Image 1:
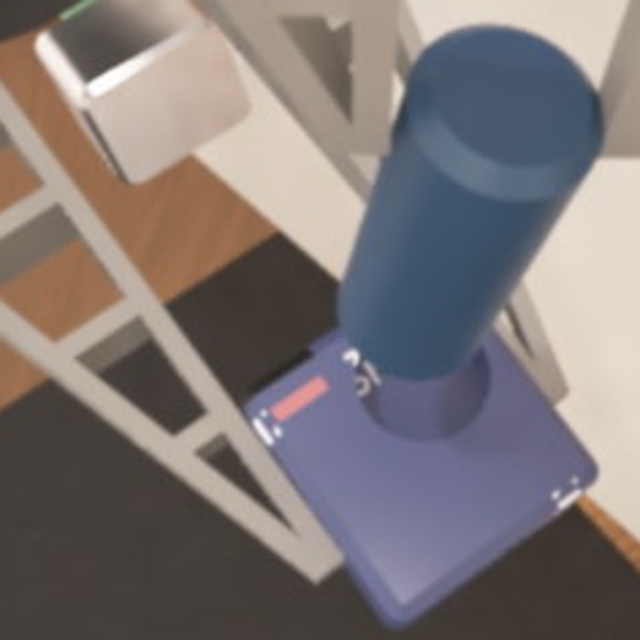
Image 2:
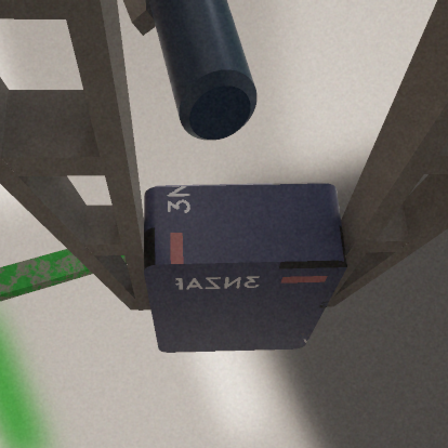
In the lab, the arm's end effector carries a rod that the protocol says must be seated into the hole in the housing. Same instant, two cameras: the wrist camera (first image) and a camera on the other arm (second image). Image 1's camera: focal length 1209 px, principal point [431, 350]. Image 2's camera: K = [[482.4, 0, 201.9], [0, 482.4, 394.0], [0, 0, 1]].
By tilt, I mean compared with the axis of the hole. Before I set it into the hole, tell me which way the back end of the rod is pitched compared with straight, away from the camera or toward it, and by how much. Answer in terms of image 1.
Away from the camera by 7.7°
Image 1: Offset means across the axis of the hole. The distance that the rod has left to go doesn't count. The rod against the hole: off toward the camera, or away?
toward the camera
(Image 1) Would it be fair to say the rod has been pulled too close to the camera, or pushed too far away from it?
pulled
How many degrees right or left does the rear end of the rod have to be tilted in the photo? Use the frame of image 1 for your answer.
6.8° left.
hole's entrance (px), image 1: [423, 375]
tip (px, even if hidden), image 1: [409, 316]
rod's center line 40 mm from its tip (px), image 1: [495, 133]
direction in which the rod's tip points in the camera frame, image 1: [-0.21, 0.38, 0.90]
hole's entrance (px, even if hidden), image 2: [211, 222]
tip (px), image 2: [220, 114]
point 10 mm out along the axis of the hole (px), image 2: [210, 183]
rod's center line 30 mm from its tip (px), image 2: [192, 19]
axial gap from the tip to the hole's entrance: 27.2 mm
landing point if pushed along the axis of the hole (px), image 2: [226, 216]
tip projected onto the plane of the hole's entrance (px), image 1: [399, 376]
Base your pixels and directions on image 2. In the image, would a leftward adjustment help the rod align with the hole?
Yes
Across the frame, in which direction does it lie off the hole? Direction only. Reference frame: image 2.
right
